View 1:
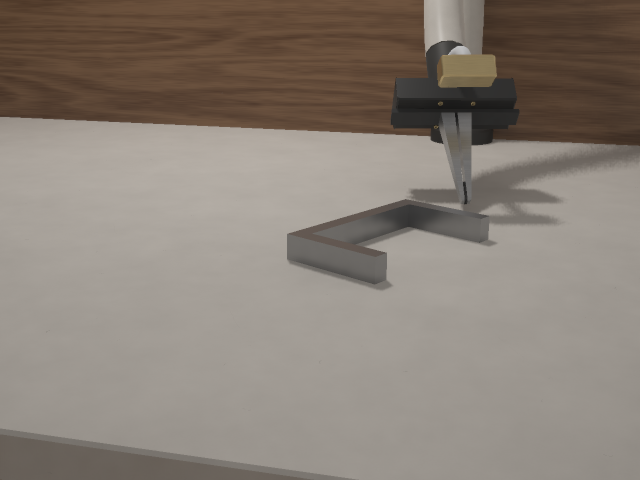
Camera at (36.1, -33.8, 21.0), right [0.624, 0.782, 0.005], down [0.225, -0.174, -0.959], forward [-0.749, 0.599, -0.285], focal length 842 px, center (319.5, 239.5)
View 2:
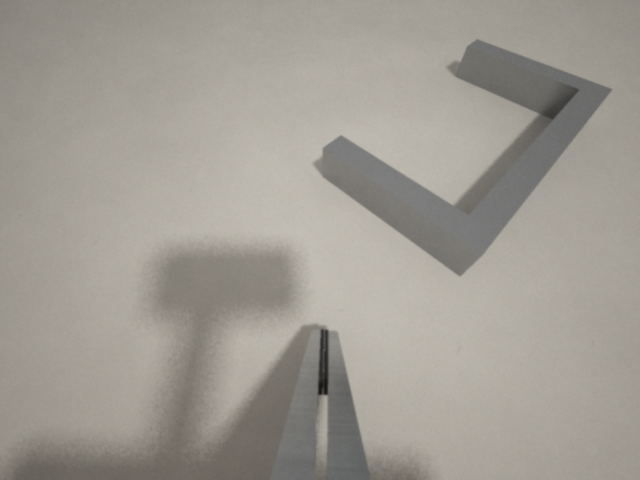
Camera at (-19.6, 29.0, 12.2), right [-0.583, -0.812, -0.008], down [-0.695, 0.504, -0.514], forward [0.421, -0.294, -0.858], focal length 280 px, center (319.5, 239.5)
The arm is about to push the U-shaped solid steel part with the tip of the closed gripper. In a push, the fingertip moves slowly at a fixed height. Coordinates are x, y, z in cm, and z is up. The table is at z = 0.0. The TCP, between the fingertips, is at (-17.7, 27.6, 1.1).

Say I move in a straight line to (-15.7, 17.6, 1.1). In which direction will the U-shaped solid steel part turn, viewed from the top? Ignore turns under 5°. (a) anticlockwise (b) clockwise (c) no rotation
c
